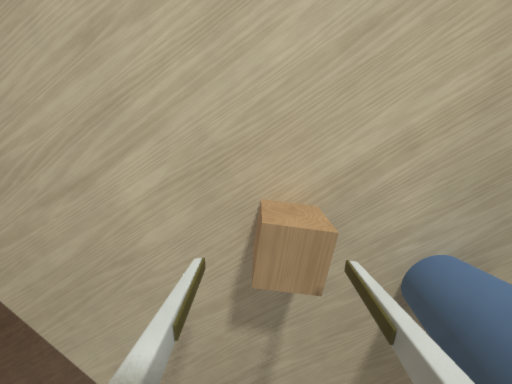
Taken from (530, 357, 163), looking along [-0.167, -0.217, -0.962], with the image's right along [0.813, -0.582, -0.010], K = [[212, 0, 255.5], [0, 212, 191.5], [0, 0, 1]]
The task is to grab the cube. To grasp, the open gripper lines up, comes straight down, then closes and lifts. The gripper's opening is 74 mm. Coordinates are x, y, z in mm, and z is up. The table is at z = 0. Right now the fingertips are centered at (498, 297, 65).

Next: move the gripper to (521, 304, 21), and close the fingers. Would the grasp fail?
Yes.

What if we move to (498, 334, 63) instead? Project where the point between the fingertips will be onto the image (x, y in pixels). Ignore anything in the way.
(232, 209)

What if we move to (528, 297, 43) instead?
(313, 218)

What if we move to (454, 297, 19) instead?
(223, 257)

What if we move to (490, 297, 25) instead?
(262, 236)

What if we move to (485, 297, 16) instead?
(255, 233)

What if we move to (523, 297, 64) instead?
(315, 238)

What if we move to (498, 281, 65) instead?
(290, 283)
